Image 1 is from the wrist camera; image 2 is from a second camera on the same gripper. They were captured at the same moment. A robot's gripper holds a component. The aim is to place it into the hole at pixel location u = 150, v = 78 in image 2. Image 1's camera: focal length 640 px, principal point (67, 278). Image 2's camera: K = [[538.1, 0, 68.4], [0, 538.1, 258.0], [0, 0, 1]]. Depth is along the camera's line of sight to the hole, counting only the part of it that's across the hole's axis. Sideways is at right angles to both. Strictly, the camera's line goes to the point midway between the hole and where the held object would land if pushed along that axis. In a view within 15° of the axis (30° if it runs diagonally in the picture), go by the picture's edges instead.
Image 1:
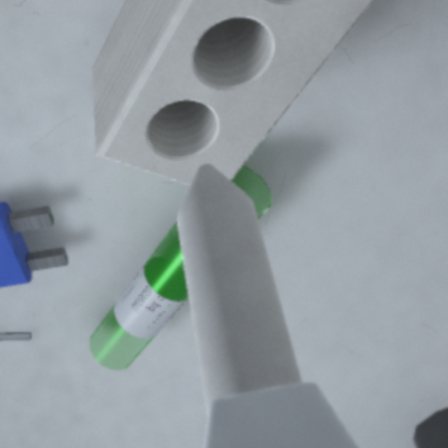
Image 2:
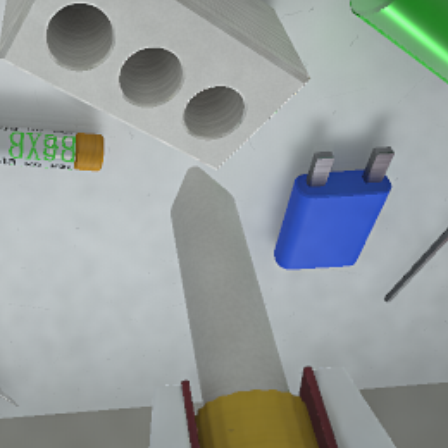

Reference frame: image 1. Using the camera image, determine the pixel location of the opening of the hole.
(232, 54)
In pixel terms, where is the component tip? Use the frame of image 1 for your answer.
(205, 170)
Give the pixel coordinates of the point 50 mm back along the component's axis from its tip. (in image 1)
(250, 381)
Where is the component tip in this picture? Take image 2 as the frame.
(194, 172)
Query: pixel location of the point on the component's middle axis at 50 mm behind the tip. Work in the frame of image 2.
(234, 348)
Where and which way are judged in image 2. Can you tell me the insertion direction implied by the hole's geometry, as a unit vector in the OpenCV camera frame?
[0.00, -0.76, 0.65]
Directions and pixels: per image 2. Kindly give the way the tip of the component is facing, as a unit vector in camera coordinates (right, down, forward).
[0.00, -0.76, 0.65]
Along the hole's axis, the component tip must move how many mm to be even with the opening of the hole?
27 mm
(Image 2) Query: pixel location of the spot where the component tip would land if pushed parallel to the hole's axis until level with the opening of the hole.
(179, 108)
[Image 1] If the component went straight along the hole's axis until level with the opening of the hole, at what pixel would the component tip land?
(189, 95)
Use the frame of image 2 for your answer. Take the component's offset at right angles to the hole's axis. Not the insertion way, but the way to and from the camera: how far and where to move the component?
12 mm closer to the camera
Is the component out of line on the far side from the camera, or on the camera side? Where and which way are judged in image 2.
On the far side from the camera, 12 mm.
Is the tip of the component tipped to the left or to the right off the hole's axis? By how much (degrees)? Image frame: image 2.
0°
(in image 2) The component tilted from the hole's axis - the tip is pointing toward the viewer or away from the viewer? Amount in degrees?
0°
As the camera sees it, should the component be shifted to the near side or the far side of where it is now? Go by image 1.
the near side
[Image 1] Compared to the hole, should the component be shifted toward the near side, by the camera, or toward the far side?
Toward the near side, 7 mm.
